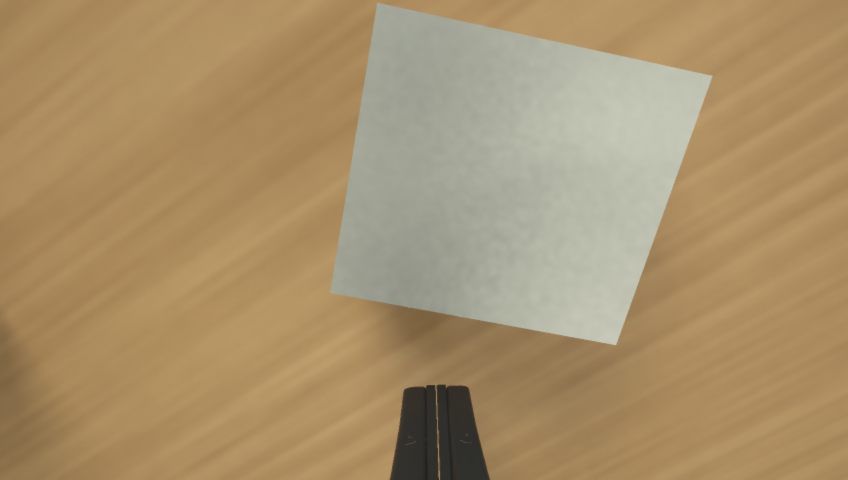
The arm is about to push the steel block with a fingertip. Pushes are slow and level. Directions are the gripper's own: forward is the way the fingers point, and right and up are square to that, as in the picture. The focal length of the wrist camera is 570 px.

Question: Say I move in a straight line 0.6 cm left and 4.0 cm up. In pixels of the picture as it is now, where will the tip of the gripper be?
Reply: [394, 193]

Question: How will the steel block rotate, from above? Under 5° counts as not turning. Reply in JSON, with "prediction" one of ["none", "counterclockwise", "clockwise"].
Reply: {"prediction": "clockwise"}

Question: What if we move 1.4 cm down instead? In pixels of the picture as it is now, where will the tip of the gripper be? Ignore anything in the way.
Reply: [438, 453]

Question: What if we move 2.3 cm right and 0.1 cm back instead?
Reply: [559, 394]
